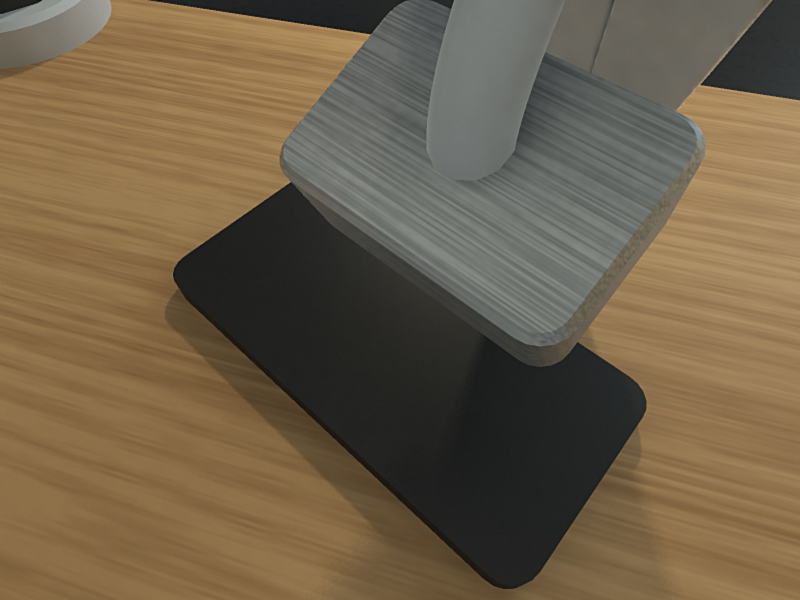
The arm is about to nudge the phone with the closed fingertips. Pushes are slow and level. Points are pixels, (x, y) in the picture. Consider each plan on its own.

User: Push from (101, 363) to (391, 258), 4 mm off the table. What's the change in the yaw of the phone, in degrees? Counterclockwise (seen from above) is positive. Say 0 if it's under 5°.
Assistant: -38

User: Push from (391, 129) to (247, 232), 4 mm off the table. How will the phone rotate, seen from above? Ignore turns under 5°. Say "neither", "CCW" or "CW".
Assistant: CCW

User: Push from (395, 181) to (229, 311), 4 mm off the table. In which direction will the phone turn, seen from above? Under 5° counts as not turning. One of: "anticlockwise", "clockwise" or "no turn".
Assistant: anticlockwise
